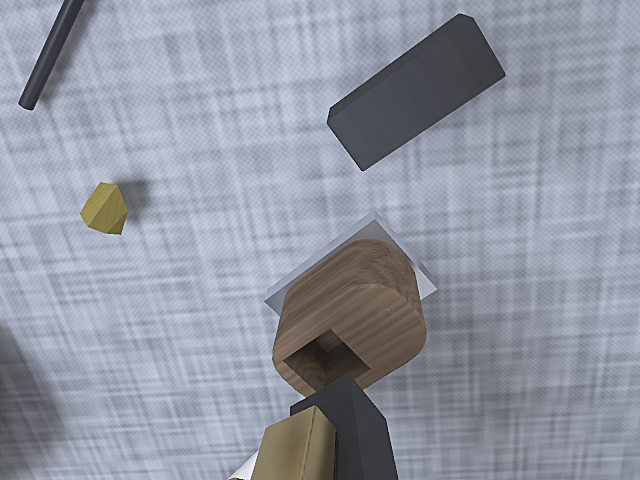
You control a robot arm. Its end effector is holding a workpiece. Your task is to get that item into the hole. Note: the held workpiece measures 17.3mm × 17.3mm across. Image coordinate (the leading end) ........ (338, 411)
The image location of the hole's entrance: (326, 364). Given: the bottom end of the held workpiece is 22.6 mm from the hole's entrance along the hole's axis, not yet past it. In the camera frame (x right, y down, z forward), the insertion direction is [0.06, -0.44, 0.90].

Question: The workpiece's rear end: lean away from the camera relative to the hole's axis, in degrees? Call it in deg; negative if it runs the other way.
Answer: -2

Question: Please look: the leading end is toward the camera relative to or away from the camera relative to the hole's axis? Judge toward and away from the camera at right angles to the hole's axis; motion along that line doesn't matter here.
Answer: Toward

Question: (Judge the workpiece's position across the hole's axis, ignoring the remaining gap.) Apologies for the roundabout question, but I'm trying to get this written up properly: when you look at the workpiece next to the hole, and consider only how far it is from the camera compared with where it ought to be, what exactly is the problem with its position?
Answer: It's too close to the camera

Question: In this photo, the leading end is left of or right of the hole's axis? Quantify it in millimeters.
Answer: Right, 4.0 mm

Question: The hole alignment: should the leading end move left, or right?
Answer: Left

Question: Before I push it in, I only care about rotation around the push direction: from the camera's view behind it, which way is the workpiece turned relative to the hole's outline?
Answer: Clockwise

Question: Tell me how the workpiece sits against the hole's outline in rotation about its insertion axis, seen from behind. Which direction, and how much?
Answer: Clockwise, 8 degrees

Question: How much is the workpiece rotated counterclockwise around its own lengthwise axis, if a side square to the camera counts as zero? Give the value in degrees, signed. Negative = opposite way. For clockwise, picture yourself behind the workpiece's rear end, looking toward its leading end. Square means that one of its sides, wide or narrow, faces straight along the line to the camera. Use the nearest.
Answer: +28

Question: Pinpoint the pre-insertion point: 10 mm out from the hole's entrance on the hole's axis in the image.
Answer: (324, 388)

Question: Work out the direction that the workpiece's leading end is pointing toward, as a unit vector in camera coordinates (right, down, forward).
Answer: [-0.04, -0.42, 0.91]

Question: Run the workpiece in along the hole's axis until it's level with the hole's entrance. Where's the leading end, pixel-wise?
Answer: (341, 354)
